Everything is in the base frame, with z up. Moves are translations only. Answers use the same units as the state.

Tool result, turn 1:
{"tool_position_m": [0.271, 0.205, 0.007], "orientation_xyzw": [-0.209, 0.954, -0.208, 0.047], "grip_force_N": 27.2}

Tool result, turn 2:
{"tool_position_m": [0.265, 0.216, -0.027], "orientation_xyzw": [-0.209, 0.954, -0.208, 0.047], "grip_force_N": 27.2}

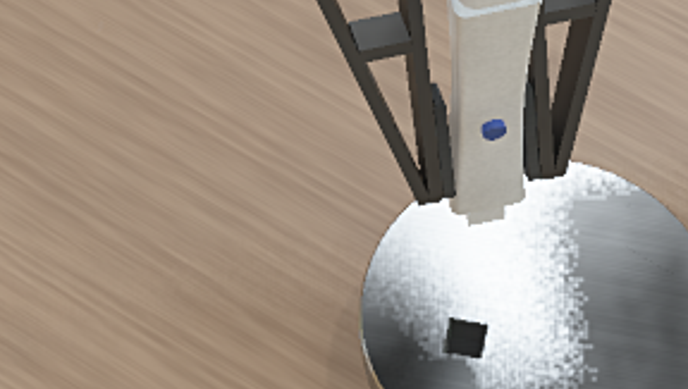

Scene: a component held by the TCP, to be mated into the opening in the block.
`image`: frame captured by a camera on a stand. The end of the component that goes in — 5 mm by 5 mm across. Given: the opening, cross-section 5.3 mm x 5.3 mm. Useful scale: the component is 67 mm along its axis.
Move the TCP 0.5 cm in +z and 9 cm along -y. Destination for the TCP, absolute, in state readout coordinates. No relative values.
[0.265, 0.126, -0.022]
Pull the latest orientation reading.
[-0.209, 0.954, -0.208, 0.047]
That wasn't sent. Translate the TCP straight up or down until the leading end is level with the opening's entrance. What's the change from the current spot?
[0.000, 0.000, -0.023]
